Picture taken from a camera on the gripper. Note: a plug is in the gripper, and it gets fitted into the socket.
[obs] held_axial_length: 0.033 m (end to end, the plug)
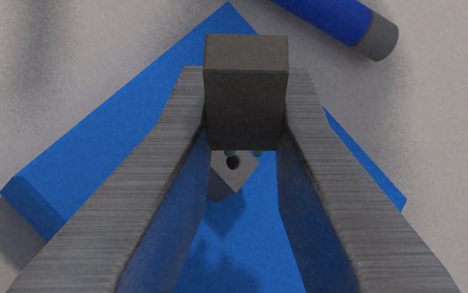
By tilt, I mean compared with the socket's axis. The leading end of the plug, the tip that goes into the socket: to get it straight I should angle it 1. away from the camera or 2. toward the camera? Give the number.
2

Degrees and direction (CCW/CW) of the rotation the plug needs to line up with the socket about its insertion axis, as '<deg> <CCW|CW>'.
37 CW

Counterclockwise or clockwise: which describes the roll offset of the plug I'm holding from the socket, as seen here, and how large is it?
Counterclockwise, 37°.

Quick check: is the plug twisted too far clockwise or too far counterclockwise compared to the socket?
counterclockwise

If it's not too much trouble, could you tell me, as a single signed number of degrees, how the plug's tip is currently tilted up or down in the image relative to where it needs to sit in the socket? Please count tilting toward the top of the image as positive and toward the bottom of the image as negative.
-20°

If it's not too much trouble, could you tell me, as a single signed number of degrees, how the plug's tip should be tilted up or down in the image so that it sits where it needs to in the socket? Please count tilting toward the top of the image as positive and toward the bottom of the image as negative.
+20°

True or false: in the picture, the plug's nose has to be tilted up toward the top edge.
True

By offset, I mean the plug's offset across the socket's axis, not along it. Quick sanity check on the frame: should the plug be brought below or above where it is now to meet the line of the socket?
Above

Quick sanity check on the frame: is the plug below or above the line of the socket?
Below

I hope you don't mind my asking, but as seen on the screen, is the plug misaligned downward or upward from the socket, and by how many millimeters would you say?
Downward, 1.6 mm

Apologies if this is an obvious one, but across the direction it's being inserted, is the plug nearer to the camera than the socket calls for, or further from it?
nearer
